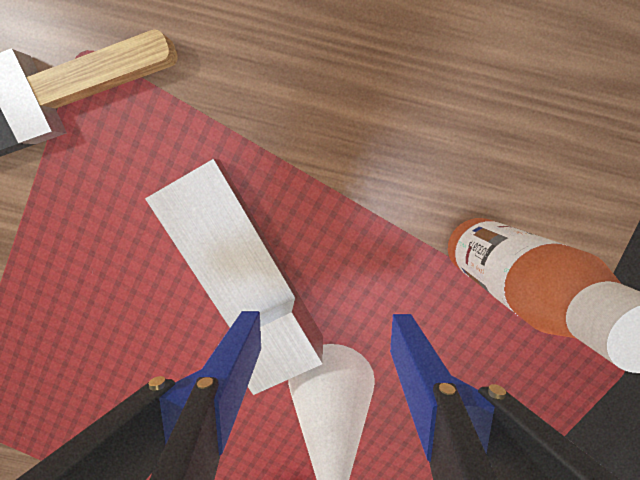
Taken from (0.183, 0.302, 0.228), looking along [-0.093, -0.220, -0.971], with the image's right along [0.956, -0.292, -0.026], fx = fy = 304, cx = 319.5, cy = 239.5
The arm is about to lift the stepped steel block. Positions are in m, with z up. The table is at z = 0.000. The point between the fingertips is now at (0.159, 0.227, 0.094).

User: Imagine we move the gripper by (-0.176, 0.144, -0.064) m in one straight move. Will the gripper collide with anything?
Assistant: No.

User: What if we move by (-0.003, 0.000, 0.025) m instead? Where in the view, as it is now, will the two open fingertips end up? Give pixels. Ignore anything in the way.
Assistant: (241, 364) and (397, 367)

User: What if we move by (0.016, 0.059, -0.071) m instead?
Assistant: (276, 193) and (372, 194)

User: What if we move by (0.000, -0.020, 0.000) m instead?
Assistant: (273, 364) and (400, 367)

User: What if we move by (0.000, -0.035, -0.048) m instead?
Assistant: (293, 339) and (389, 341)
